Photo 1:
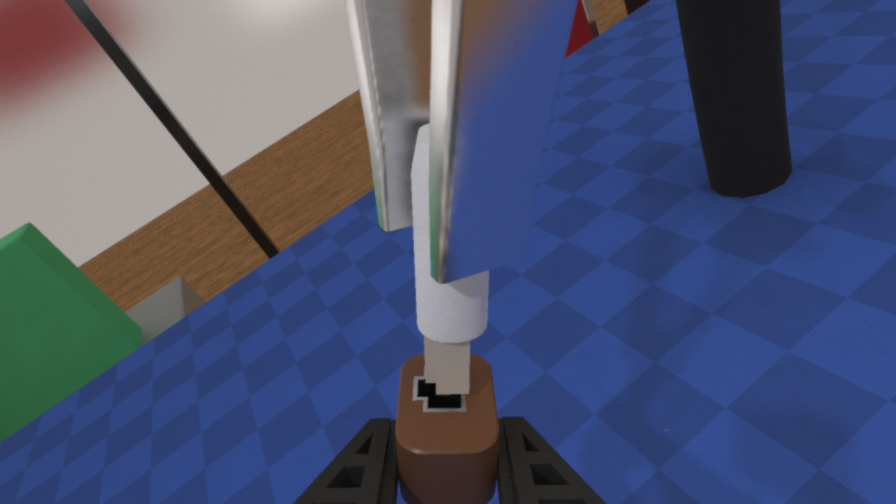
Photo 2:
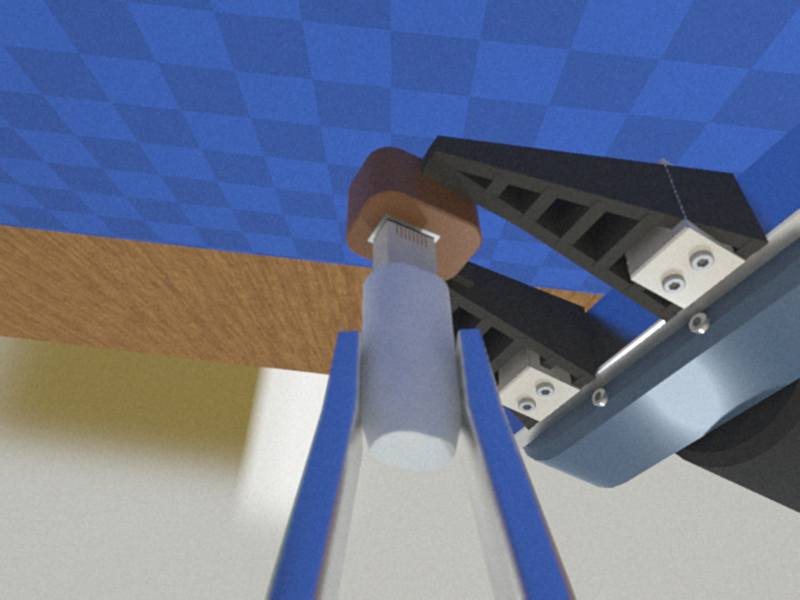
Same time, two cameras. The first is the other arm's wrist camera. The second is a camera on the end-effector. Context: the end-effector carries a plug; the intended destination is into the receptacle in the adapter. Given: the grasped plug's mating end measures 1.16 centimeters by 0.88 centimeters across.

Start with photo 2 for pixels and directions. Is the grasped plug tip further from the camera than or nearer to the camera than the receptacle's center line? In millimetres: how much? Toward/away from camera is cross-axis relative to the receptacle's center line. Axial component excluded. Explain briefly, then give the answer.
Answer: Photo 2: tip at x=403, y=239, receptacle at x=403, y=238
Photo 1: tip at x=452, y=375, receptacle at x=444, y=387
Let g be the gap along the axis, d the offset away from photo 2's camera, and s the offset to the right in photo 2
s ≈ -0.1 mm
In photo 2 it looks 0.2 mm out along the axis: 0.66 g + 0.75 d = 0.2
In photo 1 it looks 2.5 mm out along the axis: 0.73 g - 0.35 d - 0.59 s = 2.5
Solving: g = 2.4 mm, d = -1.9 mm
=> nearer, 1.9 mm

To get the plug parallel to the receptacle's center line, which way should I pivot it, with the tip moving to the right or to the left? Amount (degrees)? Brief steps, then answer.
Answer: Tip at x=403, y=239
50 mm back along its center line: x=412, y=441
If it were straight, that would be at x=411, y=441
The difference has a component of 0.6 px to the right
At about 6.09 px/mm, that's 0.6 / 6.09 = 0.1 mm
Its tail end leans asin(0.1 / 50) = 0° that way
=> 0 degrees
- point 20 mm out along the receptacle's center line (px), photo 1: x=443, y=309
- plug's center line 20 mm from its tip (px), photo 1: x=451, y=295
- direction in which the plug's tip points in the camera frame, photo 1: [0.01, 0.87, 0.49]
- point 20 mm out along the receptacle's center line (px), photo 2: x=406, y=304
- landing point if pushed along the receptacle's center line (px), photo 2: x=403, y=231
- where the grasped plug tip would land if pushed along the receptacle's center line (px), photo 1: x=452, y=384

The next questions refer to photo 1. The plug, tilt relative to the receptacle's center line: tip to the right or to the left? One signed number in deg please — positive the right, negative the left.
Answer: 0

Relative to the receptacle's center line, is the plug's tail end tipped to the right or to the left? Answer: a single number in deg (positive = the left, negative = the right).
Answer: 0

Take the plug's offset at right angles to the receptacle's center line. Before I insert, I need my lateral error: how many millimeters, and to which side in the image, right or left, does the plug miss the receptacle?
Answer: 1.6 mm, right

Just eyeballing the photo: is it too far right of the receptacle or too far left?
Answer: It's too far right.
